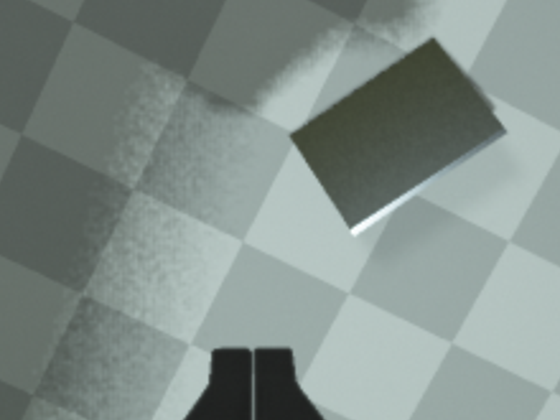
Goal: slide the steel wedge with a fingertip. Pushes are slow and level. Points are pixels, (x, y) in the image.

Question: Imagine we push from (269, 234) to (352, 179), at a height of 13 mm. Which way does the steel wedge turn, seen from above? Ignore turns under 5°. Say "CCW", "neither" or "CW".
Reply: neither
